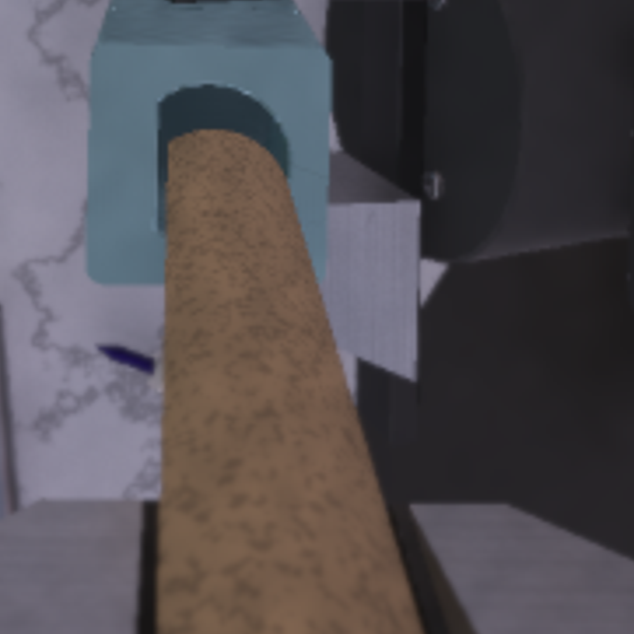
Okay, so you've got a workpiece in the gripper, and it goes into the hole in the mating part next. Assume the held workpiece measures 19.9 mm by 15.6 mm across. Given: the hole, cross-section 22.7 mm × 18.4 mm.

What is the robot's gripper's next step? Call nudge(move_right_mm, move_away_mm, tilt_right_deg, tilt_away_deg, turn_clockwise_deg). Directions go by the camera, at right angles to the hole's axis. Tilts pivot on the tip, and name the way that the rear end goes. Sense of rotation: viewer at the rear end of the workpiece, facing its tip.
nudge(0.0, 0.0, 0, 0, 0)
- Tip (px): [212, 208]
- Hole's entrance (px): [208, 166]
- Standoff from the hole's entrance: 14.8 mm
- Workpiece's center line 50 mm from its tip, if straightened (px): [236, 474]
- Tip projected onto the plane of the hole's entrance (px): [208, 166]
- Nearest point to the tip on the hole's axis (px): [212, 208]
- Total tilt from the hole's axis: 0 deg
